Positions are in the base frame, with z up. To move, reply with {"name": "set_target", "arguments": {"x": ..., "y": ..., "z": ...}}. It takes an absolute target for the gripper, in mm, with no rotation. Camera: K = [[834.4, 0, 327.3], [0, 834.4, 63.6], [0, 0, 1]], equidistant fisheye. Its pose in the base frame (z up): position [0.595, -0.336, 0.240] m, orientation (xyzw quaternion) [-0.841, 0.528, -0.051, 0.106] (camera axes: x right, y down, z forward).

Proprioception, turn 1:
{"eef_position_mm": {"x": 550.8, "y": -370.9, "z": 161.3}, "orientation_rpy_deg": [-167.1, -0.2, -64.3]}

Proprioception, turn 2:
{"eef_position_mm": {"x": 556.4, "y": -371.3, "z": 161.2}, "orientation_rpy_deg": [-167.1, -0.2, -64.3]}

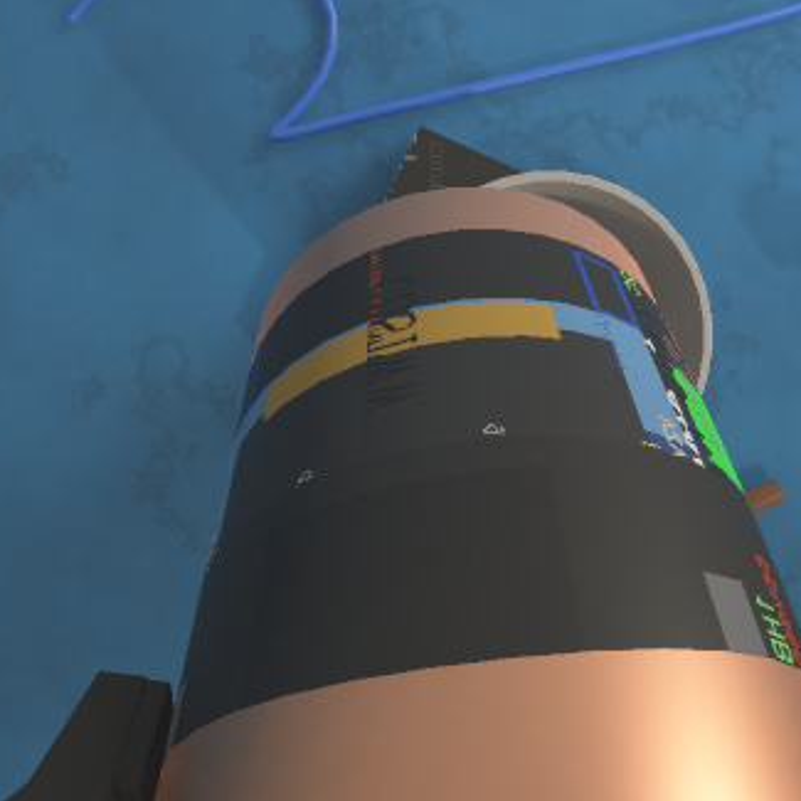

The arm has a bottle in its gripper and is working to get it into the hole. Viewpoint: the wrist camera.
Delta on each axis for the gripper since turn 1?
{"x": 5.6, "y": -0.4, "z": -0.1}
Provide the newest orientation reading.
[-167.1, -0.2, -64.3]
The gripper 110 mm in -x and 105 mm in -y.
{"name": "set_target", "arguments": {"x": 446.4, "y": -476.3, "z": 161.2}}
